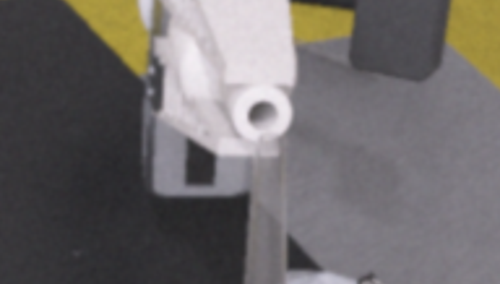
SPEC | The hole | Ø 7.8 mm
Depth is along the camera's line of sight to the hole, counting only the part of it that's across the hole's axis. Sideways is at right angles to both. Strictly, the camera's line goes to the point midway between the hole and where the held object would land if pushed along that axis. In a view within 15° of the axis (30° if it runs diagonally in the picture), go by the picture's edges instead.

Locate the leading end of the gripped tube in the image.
x=270, y=145
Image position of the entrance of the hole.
x=262, y=115
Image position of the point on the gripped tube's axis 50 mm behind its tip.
x=267, y=237
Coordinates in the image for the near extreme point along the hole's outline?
x=256, y=102
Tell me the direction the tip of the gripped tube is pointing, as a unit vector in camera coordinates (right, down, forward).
[-0.05, -0.53, 0.84]
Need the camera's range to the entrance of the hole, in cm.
20.8 cm
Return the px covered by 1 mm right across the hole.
4.1
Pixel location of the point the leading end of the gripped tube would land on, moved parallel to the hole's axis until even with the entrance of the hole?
x=263, y=133
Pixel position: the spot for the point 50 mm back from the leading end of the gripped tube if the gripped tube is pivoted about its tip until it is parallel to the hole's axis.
x=317, y=237
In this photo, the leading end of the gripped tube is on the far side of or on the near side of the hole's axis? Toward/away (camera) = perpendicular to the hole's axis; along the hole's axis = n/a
far side
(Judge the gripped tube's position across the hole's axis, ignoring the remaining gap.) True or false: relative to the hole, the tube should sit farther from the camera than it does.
False
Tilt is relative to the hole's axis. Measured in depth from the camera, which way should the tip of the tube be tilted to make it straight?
Toward the camera
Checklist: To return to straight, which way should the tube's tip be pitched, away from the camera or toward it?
The tip should be pitched 5.2° toward the camera.
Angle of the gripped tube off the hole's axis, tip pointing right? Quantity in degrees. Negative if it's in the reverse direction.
9.3
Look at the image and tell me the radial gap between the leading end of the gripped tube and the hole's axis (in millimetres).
4.6 mm
